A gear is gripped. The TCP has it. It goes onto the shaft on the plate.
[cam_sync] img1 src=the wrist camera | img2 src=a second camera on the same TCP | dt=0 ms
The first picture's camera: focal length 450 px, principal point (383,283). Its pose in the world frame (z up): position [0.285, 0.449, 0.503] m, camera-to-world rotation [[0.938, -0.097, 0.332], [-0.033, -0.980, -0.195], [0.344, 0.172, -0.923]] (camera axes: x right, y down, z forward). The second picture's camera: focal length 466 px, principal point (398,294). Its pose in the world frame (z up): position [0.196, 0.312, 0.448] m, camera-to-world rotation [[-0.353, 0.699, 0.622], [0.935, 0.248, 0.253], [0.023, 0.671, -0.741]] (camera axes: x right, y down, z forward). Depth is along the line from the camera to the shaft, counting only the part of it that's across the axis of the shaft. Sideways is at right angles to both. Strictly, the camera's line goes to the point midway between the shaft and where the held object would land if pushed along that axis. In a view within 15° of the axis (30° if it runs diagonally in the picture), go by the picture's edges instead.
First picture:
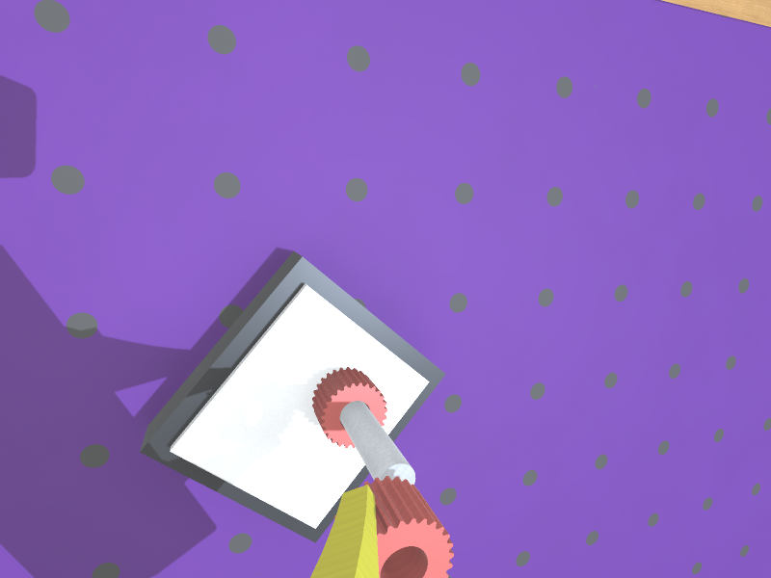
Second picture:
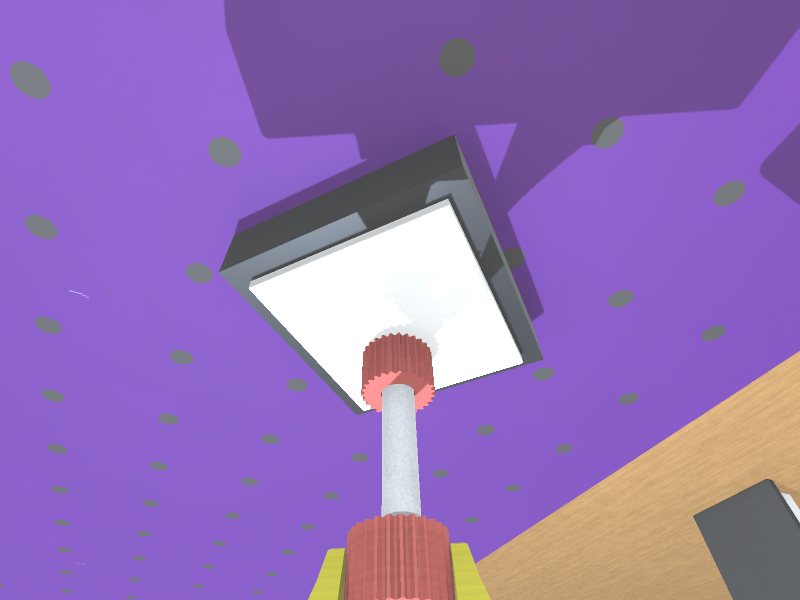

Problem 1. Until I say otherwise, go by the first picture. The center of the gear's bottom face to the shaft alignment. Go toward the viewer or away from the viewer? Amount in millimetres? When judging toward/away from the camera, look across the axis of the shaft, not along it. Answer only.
Toward, 1 mm

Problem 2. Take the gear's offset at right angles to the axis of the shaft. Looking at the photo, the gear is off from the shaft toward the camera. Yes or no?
No

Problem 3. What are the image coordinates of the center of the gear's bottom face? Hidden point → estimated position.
(379,520)

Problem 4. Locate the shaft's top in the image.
(397,481)

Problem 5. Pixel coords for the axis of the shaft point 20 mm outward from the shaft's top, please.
(426,526)

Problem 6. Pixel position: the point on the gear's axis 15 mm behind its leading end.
(399,560)

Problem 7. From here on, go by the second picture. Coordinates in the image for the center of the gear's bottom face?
(398,534)

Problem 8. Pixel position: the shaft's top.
(401,519)

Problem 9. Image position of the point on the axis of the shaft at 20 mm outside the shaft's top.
(403,597)

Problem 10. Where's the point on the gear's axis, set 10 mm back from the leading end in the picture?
(399,576)

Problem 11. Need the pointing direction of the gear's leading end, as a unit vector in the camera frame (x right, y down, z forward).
[-0.02, -0.67, 0.74]

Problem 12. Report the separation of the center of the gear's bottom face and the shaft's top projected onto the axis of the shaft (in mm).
8 mm

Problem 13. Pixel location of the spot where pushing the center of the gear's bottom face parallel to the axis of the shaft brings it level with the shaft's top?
(397,505)

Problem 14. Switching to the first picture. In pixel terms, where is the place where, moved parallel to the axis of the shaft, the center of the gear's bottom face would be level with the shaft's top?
(370,503)
